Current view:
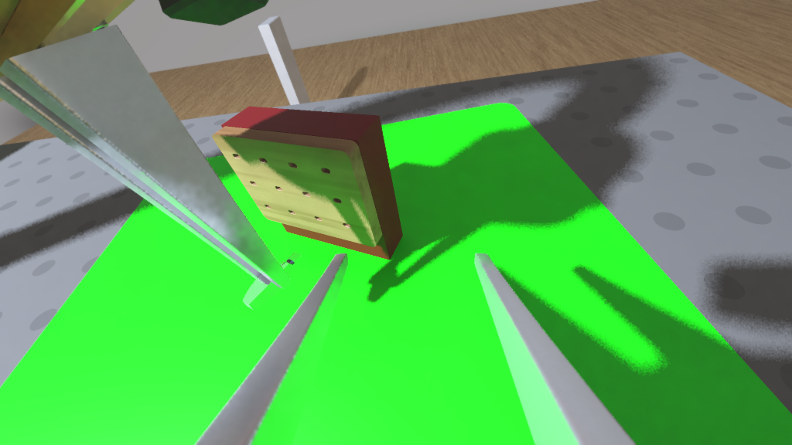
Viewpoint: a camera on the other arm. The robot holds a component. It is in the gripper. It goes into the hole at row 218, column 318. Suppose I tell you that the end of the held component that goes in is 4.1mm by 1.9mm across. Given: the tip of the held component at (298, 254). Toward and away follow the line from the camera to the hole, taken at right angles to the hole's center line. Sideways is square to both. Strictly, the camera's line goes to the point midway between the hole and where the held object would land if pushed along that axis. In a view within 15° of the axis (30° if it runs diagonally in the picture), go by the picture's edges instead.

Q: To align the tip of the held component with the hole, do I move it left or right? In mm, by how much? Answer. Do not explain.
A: Left, 3 mm

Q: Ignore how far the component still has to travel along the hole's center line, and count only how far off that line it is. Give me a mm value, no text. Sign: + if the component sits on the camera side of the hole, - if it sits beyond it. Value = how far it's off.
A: 14

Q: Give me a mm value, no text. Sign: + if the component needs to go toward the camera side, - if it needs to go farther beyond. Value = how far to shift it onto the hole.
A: -14

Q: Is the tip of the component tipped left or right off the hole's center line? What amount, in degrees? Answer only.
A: Right, 6°

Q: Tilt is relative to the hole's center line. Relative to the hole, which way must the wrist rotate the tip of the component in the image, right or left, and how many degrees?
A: Left, 6 degrees

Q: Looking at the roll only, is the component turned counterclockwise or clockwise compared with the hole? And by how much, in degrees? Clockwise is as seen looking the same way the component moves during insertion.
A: Can't tell exactly from this view: probably between 7° clockwise and 45° counterclockwise. A closer look or another angle would help.

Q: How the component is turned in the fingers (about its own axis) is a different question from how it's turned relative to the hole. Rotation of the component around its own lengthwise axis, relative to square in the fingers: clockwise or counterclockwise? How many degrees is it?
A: Hard to tell from this view: probably between 52° clockwise and 0°. I'd look again from closer, or from another side.
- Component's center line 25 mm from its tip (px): (256, 296)
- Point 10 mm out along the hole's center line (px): (307, 231)
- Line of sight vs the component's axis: 71°
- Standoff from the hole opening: 29 mm
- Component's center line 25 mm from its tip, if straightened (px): (262, 299)
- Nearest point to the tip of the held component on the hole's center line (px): (286, 258)
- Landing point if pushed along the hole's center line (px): (330, 212)
